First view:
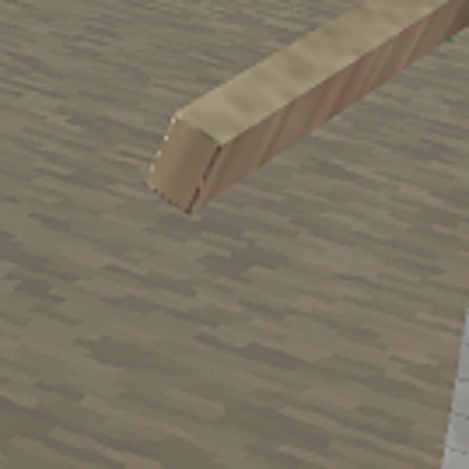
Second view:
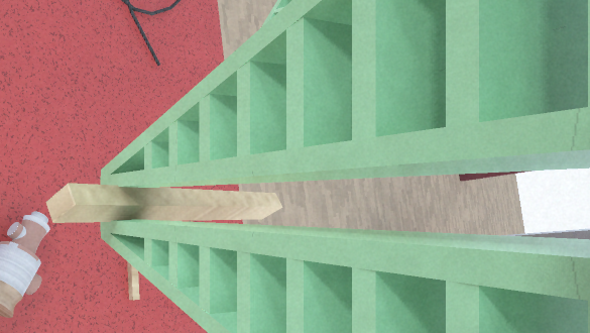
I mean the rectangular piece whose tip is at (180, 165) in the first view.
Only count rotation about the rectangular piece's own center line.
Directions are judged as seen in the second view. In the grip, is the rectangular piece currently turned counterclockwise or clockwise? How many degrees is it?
counterclockwise, 28.5 degrees
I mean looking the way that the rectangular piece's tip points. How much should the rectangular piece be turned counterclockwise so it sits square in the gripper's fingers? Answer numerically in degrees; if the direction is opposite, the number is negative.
-28.5
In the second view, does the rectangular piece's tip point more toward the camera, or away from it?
away
